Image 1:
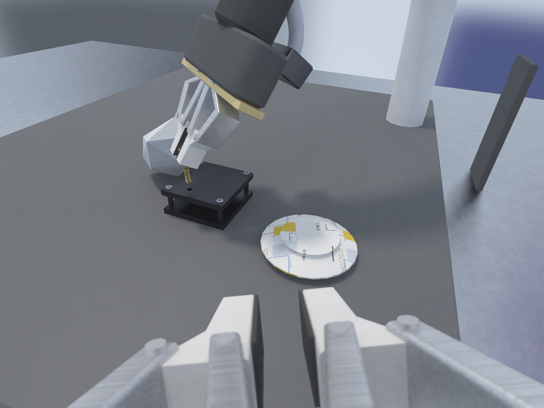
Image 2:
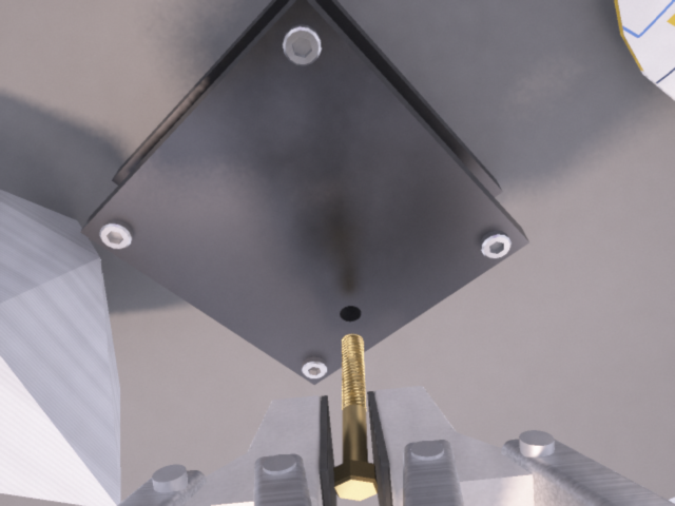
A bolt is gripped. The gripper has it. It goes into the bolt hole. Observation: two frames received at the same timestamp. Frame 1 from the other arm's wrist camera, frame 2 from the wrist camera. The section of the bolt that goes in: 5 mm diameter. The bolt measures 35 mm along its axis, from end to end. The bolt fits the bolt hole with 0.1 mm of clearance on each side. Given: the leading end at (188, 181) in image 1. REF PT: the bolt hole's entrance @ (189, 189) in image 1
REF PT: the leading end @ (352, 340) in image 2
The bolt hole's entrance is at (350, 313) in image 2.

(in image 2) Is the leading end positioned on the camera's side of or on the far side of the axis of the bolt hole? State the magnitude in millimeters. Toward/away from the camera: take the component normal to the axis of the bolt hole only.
0.1 mm to the far side
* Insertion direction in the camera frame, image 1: [-0.05, 0.83, 0.56]
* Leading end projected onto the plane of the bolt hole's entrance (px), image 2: (350, 314)
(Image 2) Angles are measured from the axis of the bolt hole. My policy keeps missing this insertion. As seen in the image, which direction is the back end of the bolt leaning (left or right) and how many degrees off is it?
Left, 2.1 degrees
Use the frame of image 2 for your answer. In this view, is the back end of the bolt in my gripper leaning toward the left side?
Yes
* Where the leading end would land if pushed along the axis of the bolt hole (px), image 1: (189, 189)
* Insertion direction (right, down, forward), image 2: [-0.03, -0.60, 0.80]
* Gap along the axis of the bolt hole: 8.7 mm
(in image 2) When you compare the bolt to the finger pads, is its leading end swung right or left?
Right
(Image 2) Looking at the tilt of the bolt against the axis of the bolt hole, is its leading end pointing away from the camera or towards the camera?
Towards
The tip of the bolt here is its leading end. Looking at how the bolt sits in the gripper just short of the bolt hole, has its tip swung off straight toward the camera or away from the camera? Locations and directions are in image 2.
Its tip has swung 3.4° toward the camera.
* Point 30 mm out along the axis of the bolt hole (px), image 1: (186, 161)
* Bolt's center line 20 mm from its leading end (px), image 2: (354, 418)
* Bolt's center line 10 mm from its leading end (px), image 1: (187, 172)
